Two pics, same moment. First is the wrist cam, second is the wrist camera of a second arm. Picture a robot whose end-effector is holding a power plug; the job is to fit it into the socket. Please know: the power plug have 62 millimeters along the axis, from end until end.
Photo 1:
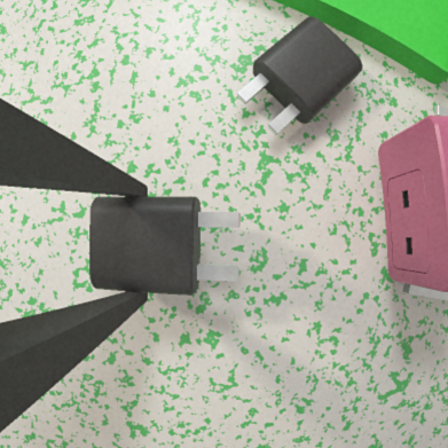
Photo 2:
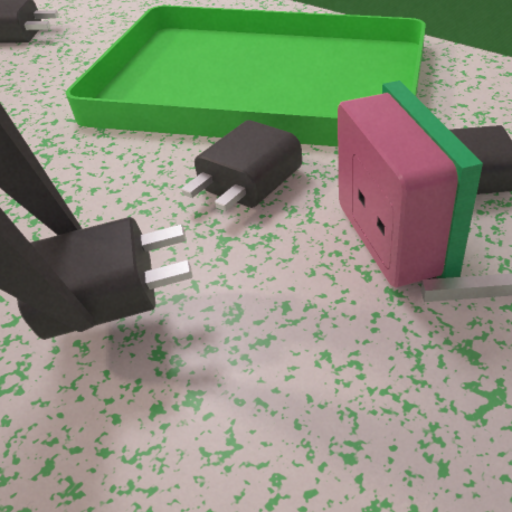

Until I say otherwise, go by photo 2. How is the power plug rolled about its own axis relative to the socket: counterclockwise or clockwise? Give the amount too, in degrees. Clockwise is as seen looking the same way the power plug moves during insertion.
Clockwise, 3°

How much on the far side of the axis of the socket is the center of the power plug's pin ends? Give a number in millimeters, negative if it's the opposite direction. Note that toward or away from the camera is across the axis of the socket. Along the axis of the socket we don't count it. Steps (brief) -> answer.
Photo 2: tip at (187, 250), socket at (370, 211)
Photo 1: tip at (239, 246), socket at (407, 222)
Let g be the gap along the axis, d the offset away from photo 2's camera, and s the offset downward in photo 2
s ≈ -2.4 mm
In photo 2 it looks 75.7 mm out along the axis: 0.94 g + 0.33 d = 75.7
In photo 1 it looks 4.6 mm across the axis (down is positive): -0.77 d + 0.63 s = 4.6
Solving: g = 83.3 mm, d = -7.9 mm
Answer: -7.9

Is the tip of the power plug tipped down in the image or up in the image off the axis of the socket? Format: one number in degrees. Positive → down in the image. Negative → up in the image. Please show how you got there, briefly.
Tip at (187, 250)
30 mm back along its center line: (113, 269)
If it were straight, that would be at (111, 268)
The difference has a component of 1.7 px down in the image
At about 2.56 px/mm, that's 1.7 / 2.56 = 0.7 mm
Its rear end leans asin(0.7 / 30) = 1° that way, so its tip points up in the image
Answer: -1

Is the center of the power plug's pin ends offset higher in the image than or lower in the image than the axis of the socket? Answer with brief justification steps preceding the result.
Tip at (187, 250), socket at (370, 211)
Gap along the axis ≈ 82.9 mm
Pushed straight in, it lands at (375, 204)
Its miss has a component of 5.5 px up in the image
Scale that way ≈ 2.27 px/mm
Offset = 5.5 / 2.27 = 2.4 mm
Answer: Higher

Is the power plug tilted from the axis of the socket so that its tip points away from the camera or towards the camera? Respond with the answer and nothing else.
Towards
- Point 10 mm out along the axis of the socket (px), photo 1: (390, 224)
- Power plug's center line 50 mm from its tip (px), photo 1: (124, 243)
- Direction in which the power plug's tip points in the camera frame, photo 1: [0.97, 0.02, -0.22]
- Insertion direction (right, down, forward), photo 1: [0.99, -0.07, -0.12]
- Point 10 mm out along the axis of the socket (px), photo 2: (350, 216)
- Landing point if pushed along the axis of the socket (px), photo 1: (415, 232)
